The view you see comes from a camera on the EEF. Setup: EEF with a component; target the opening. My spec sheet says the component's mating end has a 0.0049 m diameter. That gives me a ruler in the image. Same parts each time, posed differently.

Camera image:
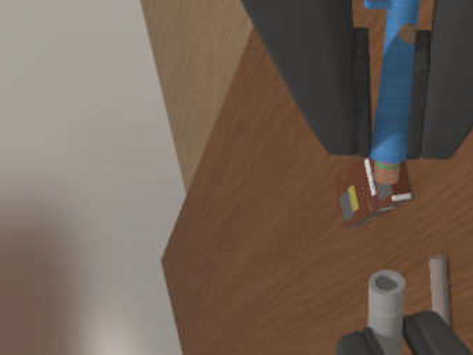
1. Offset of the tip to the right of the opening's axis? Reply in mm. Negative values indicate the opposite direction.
-1.0
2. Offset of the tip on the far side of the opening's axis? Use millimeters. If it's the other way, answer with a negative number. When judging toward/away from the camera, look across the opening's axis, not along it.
-1.0
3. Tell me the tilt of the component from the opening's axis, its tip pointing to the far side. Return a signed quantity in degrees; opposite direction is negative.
-11
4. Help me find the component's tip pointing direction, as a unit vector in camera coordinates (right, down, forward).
[-0.10, 0.83, 0.56]

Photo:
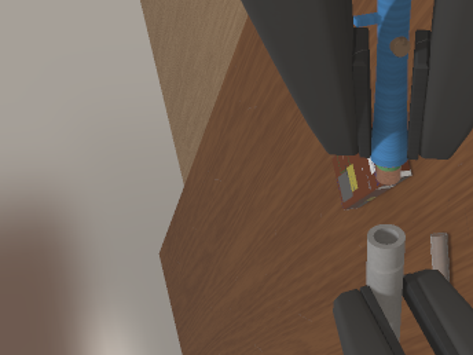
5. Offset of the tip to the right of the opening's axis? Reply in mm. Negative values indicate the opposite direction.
0.0
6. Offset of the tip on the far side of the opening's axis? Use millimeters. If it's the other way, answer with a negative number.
0.0
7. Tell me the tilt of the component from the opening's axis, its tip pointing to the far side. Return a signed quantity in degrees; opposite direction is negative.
0
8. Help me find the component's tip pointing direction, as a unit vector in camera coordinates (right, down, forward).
[-0.03, 0.71, 0.70]
